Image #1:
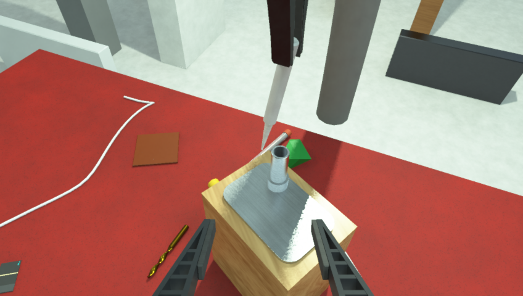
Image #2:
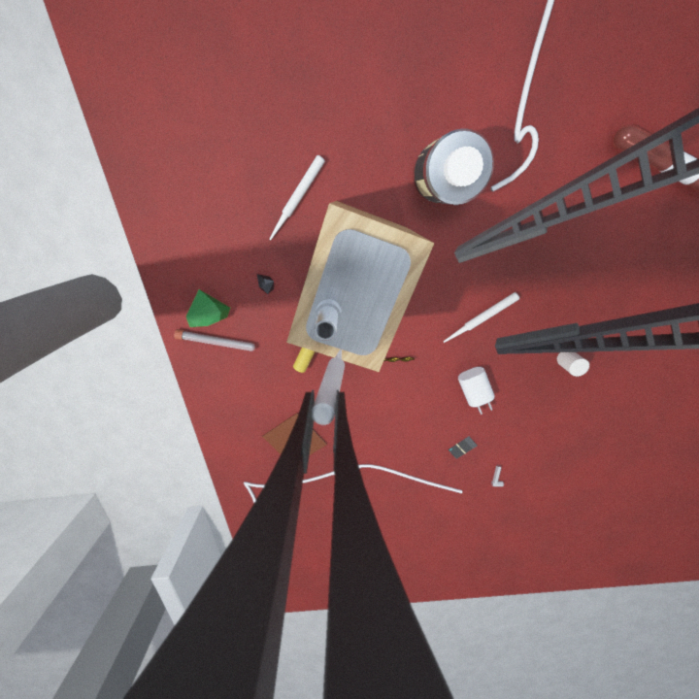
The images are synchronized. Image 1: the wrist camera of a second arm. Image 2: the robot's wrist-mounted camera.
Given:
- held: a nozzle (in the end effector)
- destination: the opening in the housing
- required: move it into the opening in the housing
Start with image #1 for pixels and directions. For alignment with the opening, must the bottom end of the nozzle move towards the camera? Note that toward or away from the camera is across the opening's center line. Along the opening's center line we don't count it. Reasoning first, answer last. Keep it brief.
Image #1: leading end at (261, 149), opening at (280, 151)
Image #2: leading end at (340, 350), opening at (325, 330)
Let g be the gap along the axis, d the offset away from image #1's camera, and s the offset to the right in image #1
s ≈ -13.8 mm
In image #1 it looks 0.4 mm out along the axis: 0.66 g + 0.75 d + 0.03 s = 0.4
In image #2 it looks 11.4 mm across the axis (right is positive): -0.81 d - 0.59 s = 11.4
Solving: g = 5.8 mm, d = -4.0 mm
Answer: no
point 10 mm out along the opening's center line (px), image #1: (281, 142)
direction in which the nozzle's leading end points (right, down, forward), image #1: [-0.18, 0.64, 0.75]
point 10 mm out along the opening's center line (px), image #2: (324, 336)
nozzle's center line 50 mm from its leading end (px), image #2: (332, 378)
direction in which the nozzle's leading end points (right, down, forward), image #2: [0.05, -0.26, 0.96]
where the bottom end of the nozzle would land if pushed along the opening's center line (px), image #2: (340, 346)
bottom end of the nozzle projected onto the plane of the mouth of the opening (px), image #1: (261, 154)
